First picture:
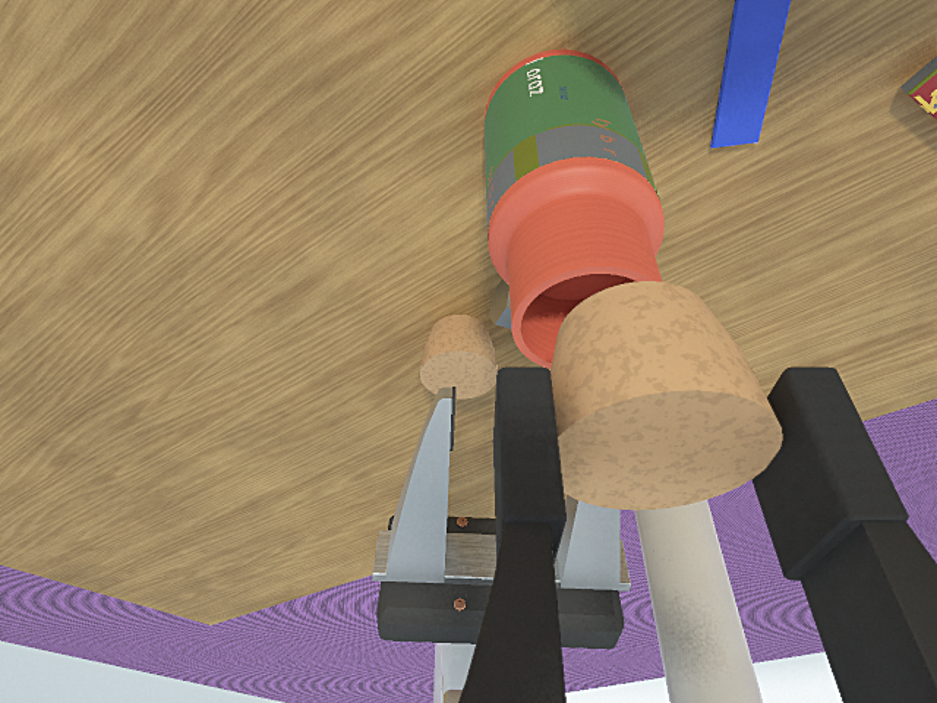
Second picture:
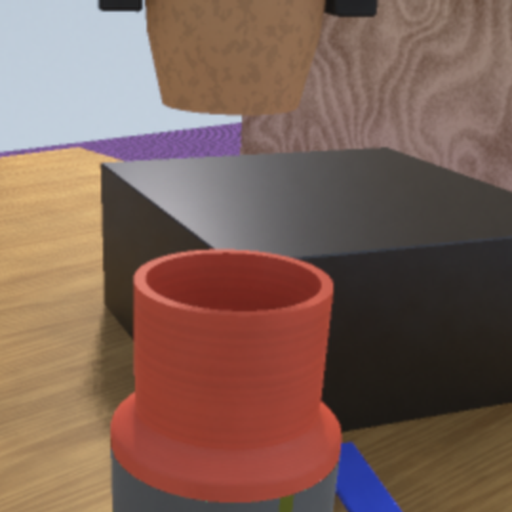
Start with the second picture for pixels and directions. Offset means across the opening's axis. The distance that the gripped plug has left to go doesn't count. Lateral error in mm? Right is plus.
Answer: -2 mm
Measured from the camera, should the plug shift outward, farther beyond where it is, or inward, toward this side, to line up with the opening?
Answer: Inward
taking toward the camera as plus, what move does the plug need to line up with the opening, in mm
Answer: +25 mm
